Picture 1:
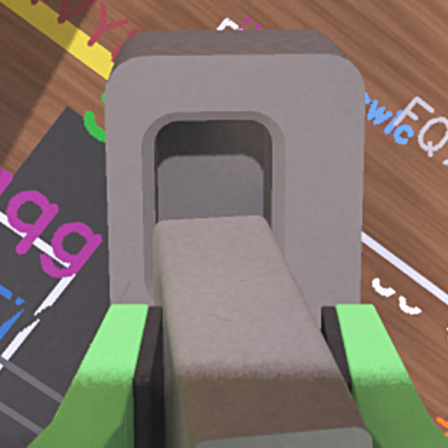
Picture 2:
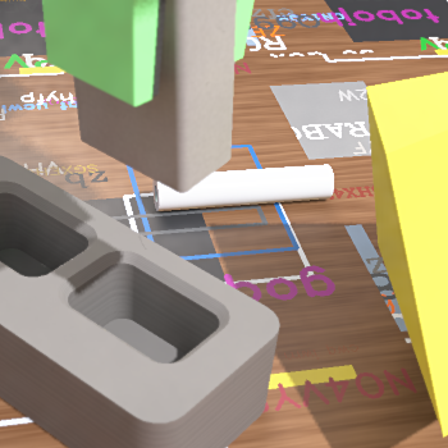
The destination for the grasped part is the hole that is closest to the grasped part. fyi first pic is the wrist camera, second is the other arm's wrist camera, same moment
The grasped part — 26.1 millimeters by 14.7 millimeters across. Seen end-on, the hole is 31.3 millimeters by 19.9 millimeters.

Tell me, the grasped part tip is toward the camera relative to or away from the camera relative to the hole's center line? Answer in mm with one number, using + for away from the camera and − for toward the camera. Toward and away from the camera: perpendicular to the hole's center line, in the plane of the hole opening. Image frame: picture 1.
-1
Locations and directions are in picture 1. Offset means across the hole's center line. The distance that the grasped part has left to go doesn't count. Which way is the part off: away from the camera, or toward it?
toward
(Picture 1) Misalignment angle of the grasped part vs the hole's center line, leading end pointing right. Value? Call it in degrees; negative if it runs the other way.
-5
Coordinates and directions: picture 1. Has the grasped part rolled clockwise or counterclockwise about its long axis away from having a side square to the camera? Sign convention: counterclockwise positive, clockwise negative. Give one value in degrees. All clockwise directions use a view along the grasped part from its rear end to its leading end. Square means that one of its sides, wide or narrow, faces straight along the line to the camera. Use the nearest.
-13
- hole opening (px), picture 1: [214, 213]
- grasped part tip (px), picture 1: [211, 313]
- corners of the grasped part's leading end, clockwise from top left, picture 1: [152, 220], [268, 214], [267, 401], [155, 410]
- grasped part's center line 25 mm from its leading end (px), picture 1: [240, 425]
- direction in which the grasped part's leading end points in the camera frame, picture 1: [-0.15, -0.19, 0.97]
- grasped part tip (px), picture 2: [155, 147]
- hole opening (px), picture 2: [143, 303]
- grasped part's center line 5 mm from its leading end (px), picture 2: [154, 124]
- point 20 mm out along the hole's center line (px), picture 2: [145, 229]
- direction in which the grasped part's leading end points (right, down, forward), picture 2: [-0.01, 0.63, 0.77]
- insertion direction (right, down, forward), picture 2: [-0.07, 0.68, 0.73]
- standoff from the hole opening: 38 mm
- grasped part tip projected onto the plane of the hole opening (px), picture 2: [150, 301]
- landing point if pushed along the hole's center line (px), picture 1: [204, 210]
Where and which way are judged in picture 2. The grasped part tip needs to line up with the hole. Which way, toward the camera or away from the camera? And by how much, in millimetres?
toward, 1 mm
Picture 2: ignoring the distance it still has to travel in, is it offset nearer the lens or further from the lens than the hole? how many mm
further from the lens, 1 mm
